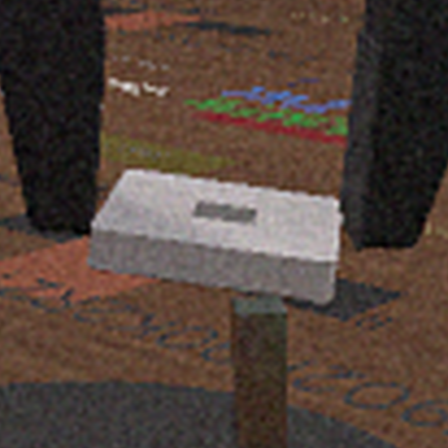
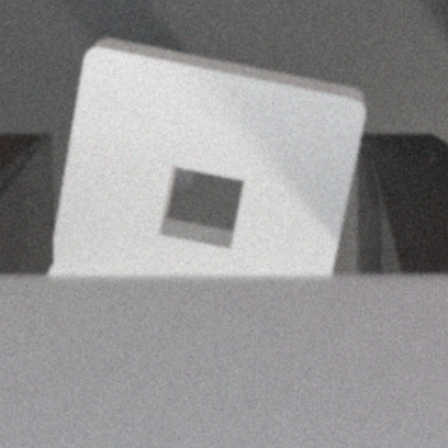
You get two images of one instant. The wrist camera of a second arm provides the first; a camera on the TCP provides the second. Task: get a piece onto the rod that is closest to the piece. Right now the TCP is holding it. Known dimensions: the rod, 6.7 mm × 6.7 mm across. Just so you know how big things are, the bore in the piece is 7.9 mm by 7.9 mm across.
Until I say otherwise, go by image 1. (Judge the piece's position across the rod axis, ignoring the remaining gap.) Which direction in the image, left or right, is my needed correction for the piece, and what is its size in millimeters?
Right, 5 mm

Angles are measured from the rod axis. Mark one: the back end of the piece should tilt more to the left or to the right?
left
